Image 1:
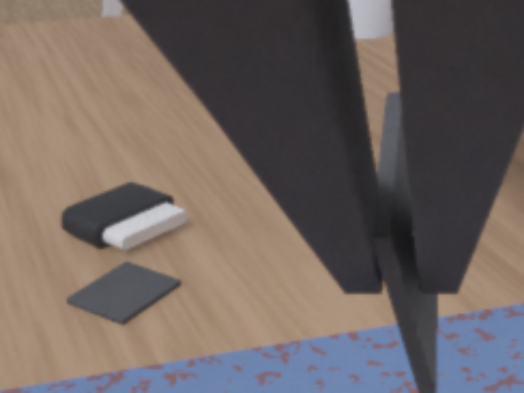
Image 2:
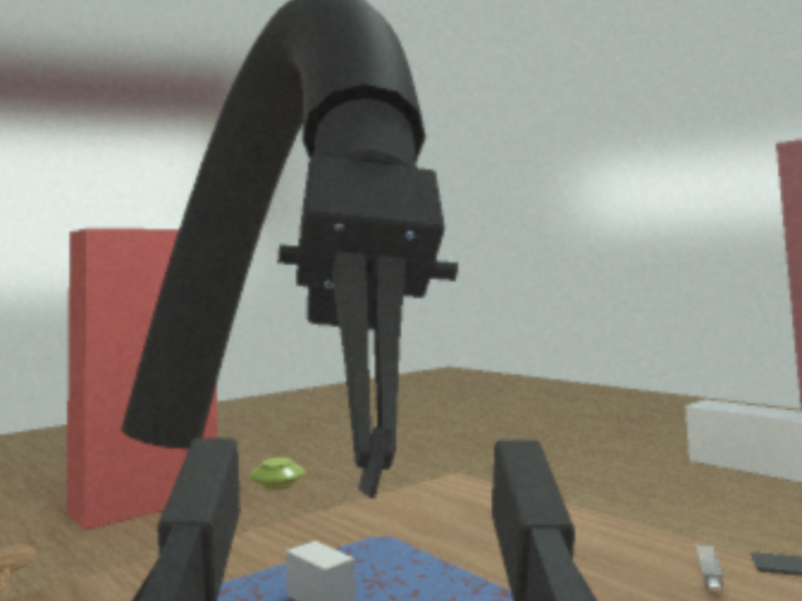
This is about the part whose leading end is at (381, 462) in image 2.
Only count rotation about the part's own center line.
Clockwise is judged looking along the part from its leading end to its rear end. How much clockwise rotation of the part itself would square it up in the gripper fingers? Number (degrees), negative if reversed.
-11
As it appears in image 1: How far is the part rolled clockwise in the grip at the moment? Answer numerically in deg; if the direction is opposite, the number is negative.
-11
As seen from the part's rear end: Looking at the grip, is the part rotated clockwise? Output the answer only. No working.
No
